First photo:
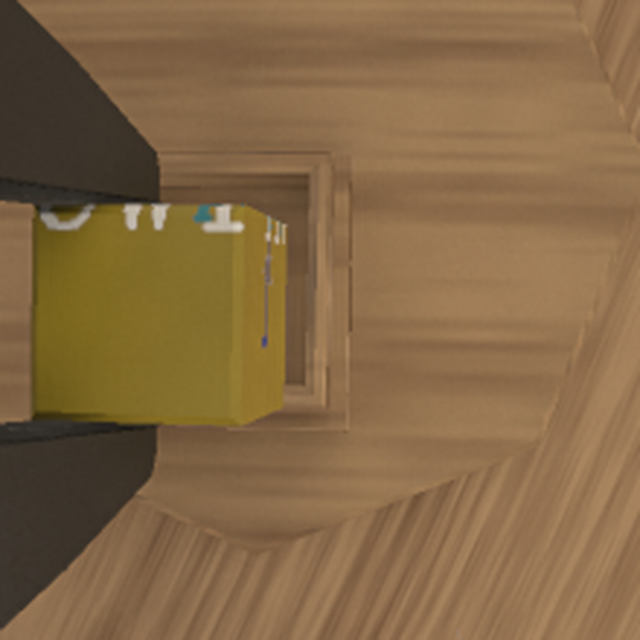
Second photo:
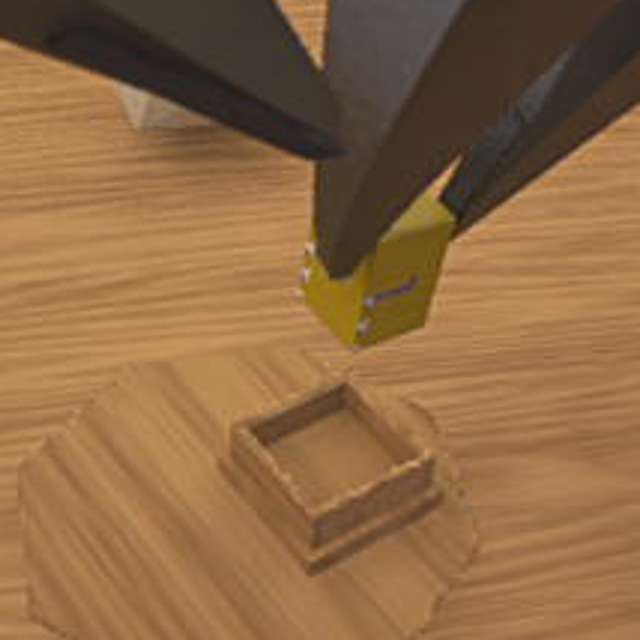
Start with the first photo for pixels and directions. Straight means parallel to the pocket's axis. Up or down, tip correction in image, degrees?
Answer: Down 6.5°

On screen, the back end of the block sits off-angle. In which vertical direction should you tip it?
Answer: Up

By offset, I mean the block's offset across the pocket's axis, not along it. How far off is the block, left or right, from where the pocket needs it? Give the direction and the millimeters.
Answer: 3.3 mm right

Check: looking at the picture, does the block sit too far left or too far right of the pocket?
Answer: Too far right

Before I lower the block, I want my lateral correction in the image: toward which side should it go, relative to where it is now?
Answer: The left.

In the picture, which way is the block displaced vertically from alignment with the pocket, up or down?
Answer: Down

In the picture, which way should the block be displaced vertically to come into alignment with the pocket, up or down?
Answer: Up

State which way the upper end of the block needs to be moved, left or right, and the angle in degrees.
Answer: Right, 3.4 degrees
